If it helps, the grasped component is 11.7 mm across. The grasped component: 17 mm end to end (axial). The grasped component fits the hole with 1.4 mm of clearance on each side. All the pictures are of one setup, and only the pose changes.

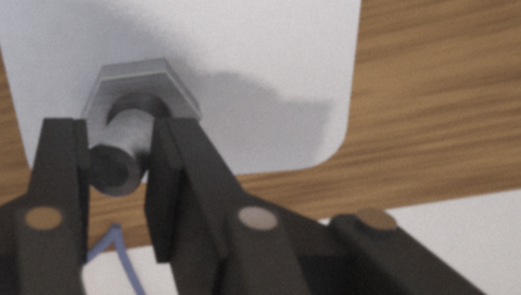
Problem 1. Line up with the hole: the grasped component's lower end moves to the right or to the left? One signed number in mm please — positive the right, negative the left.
0.8

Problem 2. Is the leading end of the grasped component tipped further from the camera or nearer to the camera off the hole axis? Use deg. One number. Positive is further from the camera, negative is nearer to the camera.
3.4

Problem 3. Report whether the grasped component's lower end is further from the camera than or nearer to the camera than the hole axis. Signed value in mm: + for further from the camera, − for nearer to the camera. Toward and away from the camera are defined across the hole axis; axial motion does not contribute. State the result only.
0.0

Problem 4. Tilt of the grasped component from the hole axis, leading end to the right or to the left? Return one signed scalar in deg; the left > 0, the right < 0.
-15.5
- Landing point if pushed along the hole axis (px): [135, 125]
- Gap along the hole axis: 4.6 mm

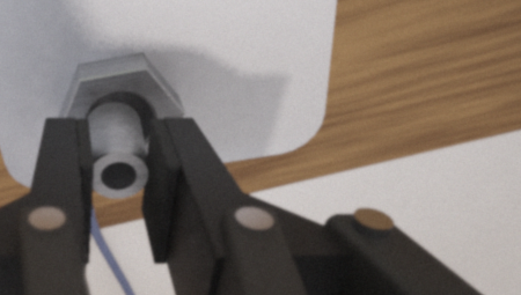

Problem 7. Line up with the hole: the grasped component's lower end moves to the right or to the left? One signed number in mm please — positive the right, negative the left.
1.7

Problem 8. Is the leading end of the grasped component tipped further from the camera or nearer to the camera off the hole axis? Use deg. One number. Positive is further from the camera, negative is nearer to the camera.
-2.6

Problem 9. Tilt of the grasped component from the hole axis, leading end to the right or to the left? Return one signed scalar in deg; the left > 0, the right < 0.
-1.3
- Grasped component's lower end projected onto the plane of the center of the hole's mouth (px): [112, 124]
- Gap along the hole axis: 0.5 mm
